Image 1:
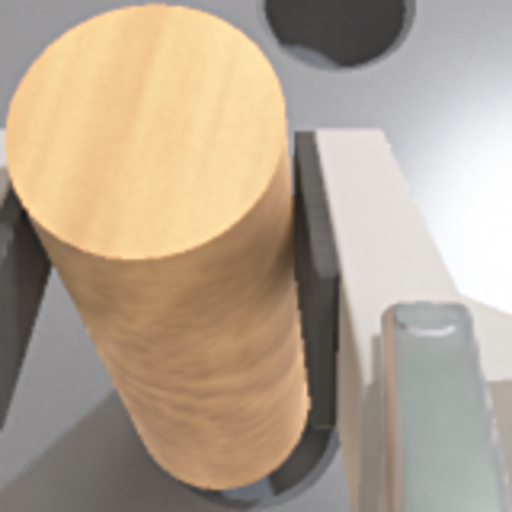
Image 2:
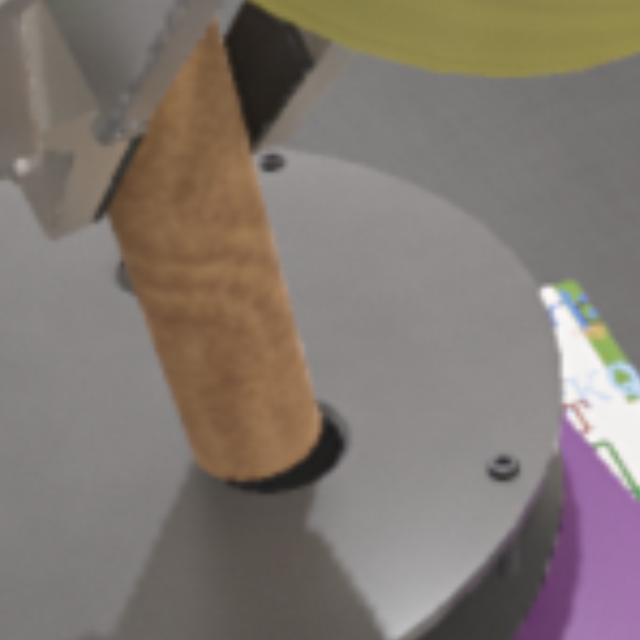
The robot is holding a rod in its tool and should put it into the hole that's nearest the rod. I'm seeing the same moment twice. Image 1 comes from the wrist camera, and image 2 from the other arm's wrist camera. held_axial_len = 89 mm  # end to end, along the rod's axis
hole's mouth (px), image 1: (249, 405)
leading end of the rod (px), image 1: (221, 396)
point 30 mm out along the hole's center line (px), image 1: (252, 346)
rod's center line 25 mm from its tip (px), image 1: (206, 343)
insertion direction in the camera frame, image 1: [-0.03, 0.56, 0.83]
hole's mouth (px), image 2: (277, 443)
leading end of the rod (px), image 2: (255, 433)
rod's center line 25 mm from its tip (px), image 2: (224, 333)
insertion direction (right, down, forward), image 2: [0.08, 0.68, 0.73]
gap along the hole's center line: 5 mm
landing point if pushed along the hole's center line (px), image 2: (259, 451)
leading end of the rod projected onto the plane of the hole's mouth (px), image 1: (221, 404)

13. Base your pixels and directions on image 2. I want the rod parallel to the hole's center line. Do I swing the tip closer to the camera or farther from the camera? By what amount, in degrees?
1° closer

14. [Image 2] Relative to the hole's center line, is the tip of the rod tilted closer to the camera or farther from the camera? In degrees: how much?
1° farther

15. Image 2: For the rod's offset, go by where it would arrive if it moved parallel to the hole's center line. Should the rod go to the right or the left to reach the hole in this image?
The right

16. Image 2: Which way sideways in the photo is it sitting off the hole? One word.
left

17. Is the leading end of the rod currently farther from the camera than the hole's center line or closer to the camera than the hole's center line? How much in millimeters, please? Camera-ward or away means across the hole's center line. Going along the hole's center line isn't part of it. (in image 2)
2 mm closer

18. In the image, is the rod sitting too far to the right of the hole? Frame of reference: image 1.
No

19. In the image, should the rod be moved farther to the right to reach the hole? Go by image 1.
Yes
